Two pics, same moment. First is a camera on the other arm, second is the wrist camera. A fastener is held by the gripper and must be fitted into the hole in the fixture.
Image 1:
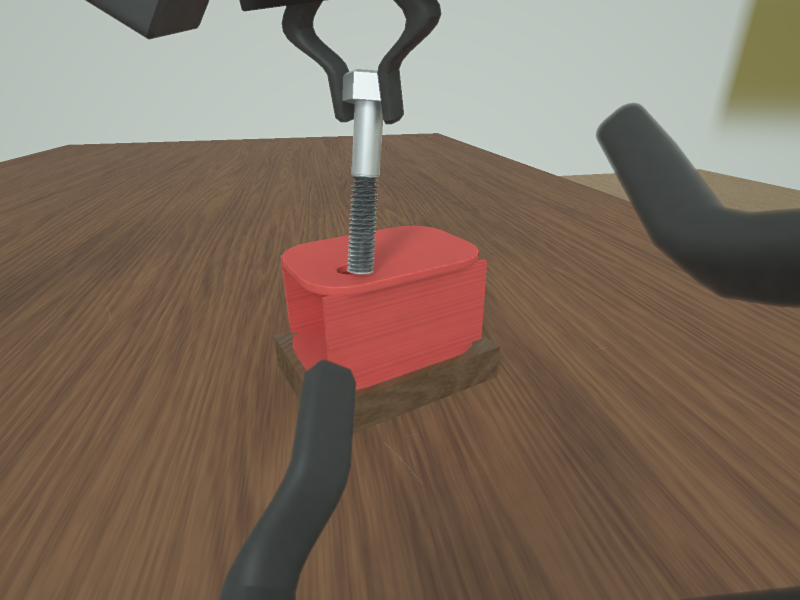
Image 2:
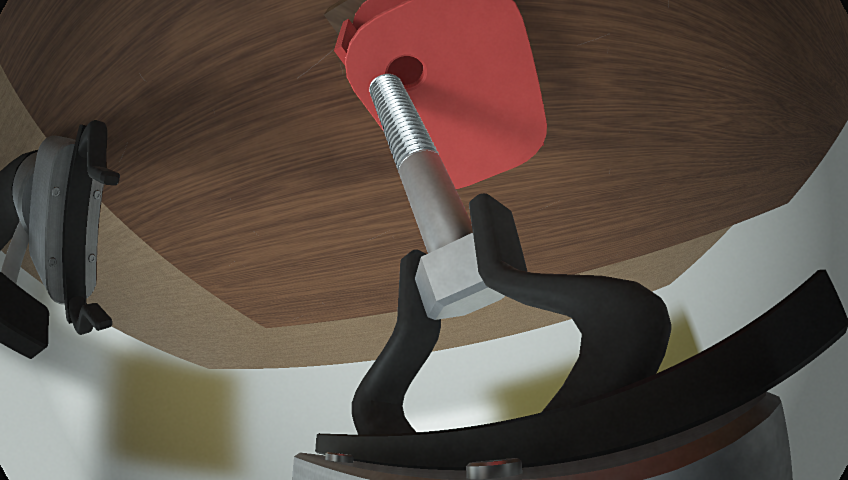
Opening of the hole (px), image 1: (350, 268)
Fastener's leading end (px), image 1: (360, 271)
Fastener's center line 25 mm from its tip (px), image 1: (363, 213)
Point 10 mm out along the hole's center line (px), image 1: (349, 247)
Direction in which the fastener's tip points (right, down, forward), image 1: [-0.07, 0.96, 0.26]
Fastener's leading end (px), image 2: (385, 87)
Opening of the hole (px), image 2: (406, 73)
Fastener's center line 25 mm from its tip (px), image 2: (404, 129)
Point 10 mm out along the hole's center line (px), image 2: (409, 85)
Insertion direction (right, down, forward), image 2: [-0.15, -0.82, 0.55]
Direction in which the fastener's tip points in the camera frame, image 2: [-0.31, -0.84, 0.45]
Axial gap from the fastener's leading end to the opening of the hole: 1 mm
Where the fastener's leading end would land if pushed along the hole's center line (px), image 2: (385, 85)
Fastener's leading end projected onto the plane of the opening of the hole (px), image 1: (360, 274)

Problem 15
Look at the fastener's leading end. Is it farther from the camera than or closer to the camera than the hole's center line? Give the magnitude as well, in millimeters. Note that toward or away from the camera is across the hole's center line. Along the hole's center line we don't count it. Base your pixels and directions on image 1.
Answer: 8 mm closer

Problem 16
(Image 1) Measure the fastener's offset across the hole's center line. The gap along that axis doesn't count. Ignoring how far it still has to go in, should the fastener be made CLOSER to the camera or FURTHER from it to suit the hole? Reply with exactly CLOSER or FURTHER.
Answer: FURTHER

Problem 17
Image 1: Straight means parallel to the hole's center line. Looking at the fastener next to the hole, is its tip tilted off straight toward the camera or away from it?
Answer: Its tip is tilted off toward the camera.

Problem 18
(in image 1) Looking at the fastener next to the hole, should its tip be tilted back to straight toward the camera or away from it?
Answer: Its tip should be tilted back away from the camera.
